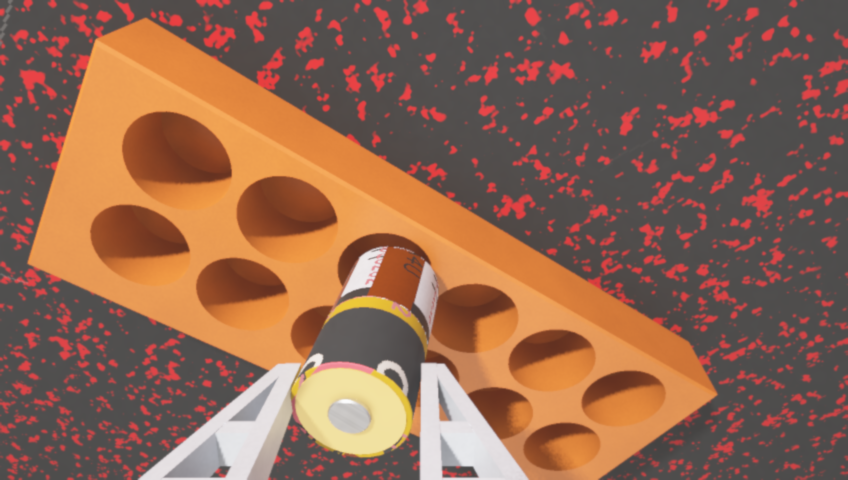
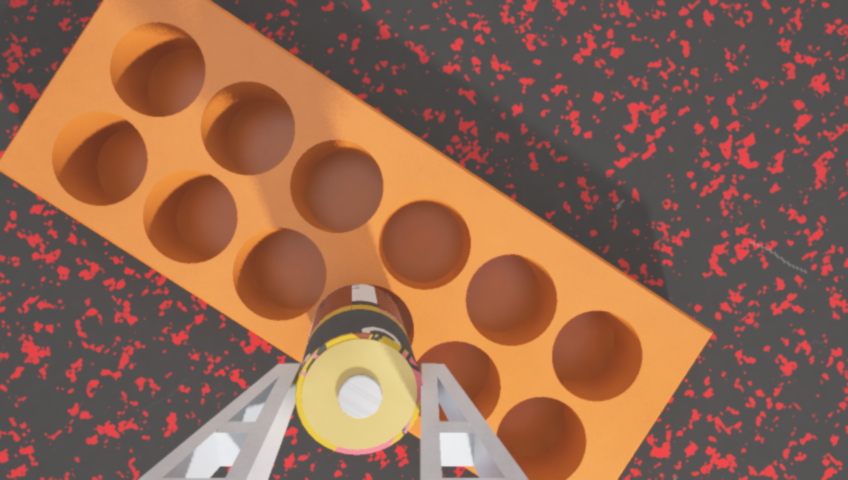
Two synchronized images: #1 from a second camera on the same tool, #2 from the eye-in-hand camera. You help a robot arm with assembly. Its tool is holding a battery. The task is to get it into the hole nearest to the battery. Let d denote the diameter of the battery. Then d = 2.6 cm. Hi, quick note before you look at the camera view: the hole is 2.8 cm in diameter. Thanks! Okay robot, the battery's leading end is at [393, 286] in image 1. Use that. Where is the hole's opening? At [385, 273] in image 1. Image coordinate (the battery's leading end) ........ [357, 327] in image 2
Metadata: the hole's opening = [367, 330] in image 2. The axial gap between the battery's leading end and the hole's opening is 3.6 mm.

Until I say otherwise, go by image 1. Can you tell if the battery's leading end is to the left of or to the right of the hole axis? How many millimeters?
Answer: right, 3.0 mm

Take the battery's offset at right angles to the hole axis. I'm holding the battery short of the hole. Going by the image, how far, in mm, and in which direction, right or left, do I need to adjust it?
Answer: 3.0 mm, left

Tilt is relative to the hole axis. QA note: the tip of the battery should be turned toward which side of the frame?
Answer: Left

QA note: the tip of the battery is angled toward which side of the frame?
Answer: Right
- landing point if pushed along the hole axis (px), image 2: [358, 324]
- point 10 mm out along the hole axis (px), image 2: [365, 337]
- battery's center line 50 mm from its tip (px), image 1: [350, 413]
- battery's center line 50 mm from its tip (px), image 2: [360, 394]

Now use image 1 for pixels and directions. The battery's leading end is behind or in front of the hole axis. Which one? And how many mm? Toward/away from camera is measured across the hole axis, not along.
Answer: behind, 1.4 mm

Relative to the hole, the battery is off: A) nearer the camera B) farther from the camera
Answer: B

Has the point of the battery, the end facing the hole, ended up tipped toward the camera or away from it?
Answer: Away from it

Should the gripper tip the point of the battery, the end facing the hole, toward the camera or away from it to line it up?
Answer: Toward the camera
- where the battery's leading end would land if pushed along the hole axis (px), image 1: [394, 278]

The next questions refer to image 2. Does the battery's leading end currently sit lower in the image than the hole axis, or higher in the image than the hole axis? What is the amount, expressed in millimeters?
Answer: higher, 1.8 mm

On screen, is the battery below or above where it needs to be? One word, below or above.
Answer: above
